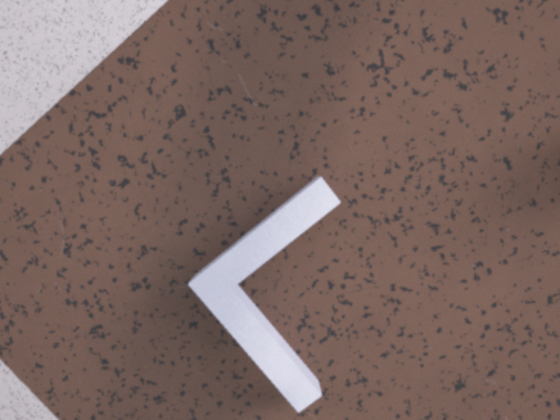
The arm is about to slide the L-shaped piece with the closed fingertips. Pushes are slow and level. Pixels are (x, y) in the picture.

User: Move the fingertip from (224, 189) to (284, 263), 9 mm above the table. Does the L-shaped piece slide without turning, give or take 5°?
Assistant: No.
